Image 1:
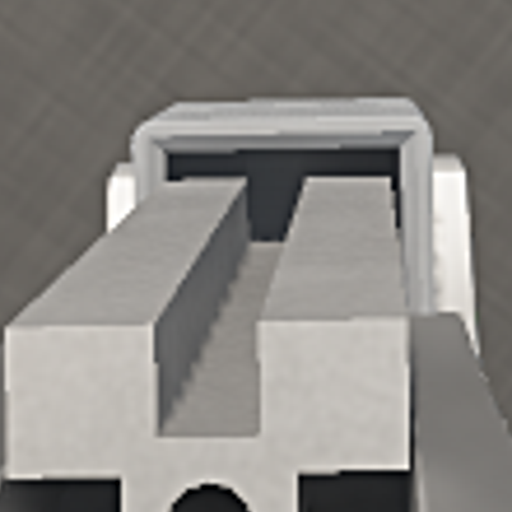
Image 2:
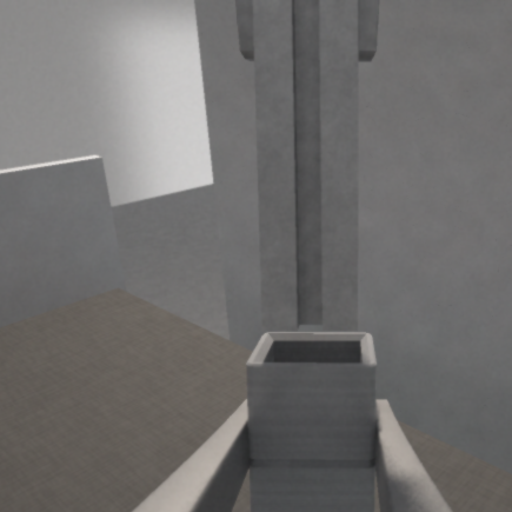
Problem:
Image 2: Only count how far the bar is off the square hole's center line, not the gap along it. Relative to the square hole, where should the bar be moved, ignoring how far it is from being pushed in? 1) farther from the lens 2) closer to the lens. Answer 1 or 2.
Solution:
1
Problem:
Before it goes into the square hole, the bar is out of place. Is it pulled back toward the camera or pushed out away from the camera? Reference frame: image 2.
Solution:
Pulled back
